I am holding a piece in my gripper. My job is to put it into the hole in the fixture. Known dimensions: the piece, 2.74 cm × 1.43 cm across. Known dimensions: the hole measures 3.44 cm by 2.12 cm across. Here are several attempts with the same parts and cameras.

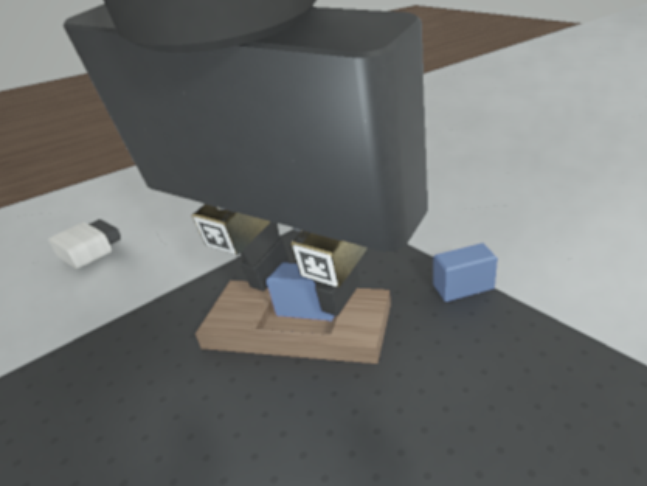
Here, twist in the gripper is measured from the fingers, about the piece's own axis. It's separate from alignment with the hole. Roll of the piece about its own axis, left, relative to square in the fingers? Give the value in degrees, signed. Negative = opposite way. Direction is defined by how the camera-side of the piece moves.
-9

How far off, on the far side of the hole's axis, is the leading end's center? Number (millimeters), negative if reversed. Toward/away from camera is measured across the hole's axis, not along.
-3.8

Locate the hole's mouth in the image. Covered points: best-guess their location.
(297, 312)

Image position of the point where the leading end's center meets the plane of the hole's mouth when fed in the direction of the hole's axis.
(311, 314)

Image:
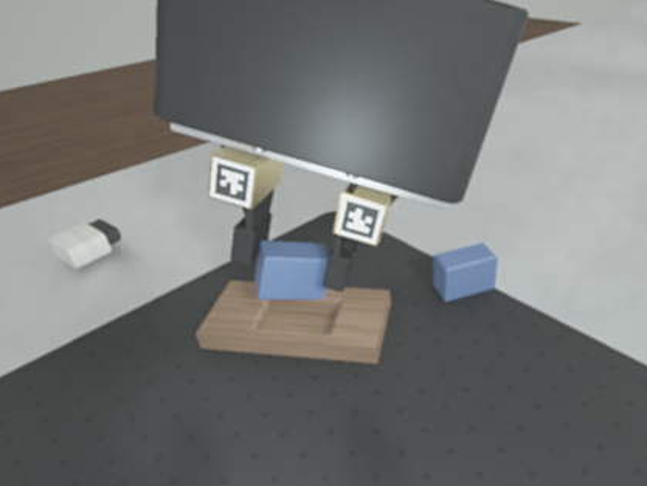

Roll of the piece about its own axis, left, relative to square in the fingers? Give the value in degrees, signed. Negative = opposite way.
-28

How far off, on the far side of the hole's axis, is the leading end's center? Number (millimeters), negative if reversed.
-6.2

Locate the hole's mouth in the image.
(297, 312)

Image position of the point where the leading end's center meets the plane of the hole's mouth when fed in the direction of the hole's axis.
(295, 322)
